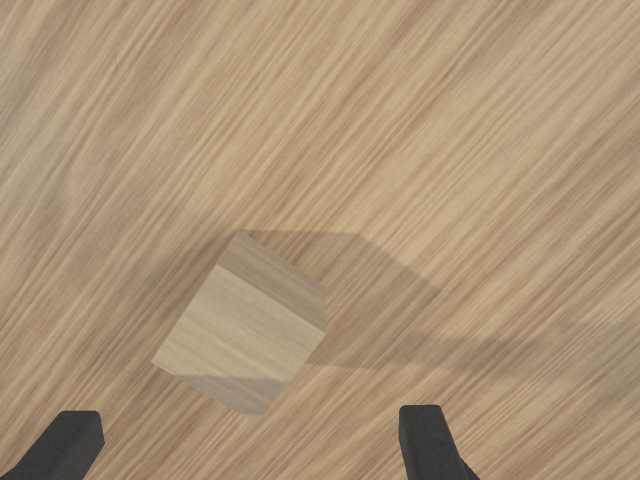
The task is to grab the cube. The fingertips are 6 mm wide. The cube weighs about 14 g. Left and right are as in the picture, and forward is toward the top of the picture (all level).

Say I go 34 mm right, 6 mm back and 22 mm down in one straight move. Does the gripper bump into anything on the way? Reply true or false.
true
